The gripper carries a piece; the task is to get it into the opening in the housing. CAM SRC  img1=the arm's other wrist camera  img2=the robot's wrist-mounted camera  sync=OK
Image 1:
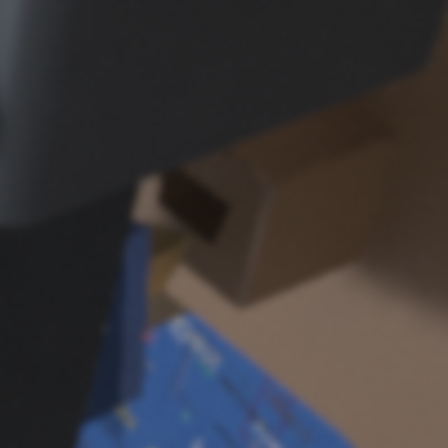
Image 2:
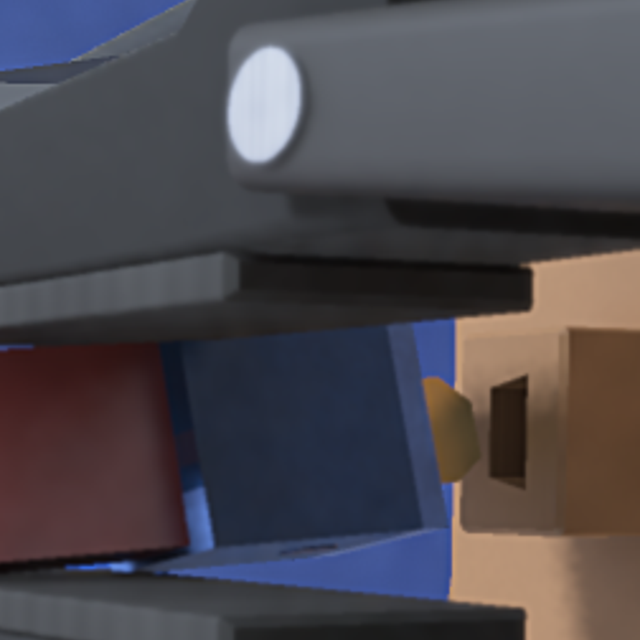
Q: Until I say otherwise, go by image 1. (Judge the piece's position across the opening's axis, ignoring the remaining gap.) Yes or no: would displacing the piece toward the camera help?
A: Yes

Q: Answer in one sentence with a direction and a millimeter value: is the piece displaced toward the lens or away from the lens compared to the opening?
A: It is displaced 1.5 mm away from the lens.

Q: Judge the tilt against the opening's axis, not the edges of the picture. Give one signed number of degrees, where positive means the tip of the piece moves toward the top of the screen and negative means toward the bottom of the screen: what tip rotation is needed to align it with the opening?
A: -2.7

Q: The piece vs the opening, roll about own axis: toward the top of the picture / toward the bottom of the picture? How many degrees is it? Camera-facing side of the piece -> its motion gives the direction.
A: up, 11.9 deg
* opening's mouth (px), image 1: (189, 202)
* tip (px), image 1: (168, 240)
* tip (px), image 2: (468, 431)
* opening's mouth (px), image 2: (507, 432)
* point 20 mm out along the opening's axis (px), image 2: (249, 429)
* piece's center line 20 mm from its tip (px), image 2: (209, 449)
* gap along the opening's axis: 0.11 cm
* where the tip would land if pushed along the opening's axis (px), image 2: (481, 432)
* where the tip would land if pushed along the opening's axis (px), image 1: (182, 235)
